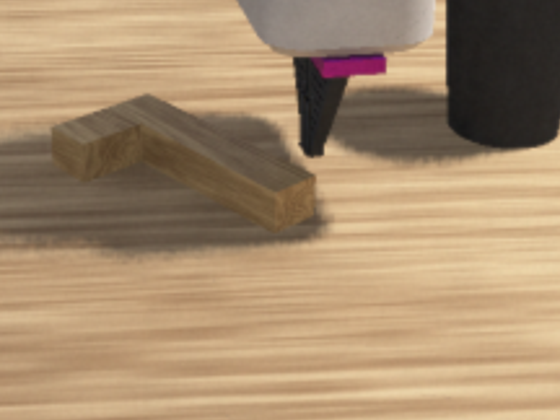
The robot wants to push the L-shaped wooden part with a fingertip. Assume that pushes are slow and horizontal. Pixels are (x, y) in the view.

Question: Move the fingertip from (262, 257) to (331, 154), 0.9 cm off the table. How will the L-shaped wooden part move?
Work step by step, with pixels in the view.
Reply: In the view, it goes mostly up.
The center of mass is at (180, 155).
The push's line passes right of the center of mass.
Pushing up, right of the center of mass, turns it counterclockwise.
Answer: It slides, and turns counterclockwise by about 40° (seen from above).
